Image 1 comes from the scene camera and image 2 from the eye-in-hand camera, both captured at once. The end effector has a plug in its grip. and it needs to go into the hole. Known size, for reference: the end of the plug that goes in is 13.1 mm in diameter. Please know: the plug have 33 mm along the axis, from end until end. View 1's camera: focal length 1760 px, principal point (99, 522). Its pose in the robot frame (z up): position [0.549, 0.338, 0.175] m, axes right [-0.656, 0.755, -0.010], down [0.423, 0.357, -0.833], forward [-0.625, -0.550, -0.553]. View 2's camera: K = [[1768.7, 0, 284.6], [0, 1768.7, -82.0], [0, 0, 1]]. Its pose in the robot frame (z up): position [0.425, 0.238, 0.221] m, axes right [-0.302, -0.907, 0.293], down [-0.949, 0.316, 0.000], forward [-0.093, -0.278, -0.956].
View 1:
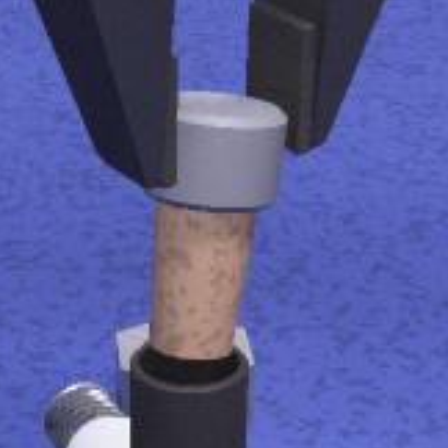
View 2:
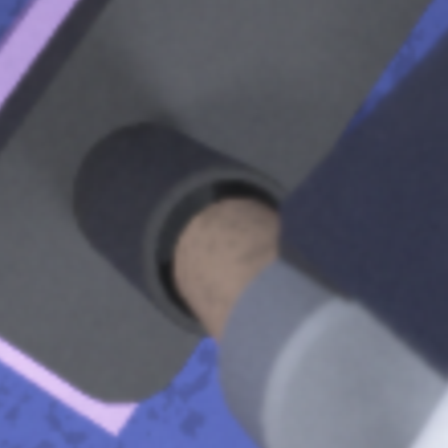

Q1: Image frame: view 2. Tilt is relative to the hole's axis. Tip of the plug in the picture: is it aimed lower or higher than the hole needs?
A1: higher
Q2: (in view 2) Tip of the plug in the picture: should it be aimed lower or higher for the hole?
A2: lower
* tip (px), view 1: (190, 345)
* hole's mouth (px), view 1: (189, 361)
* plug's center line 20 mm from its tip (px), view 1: (206, 201)
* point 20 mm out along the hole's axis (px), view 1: (191, 225)
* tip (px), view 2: (232, 257)
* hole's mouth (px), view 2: (227, 252)
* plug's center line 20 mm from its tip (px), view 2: (315, 340)
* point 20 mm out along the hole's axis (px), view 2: (290, 296)
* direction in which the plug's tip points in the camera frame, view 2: [-0.37, -0.16, 0.91]
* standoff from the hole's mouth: 2.5 mm
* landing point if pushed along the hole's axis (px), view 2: (225, 253)
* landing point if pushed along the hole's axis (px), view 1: (190, 361)
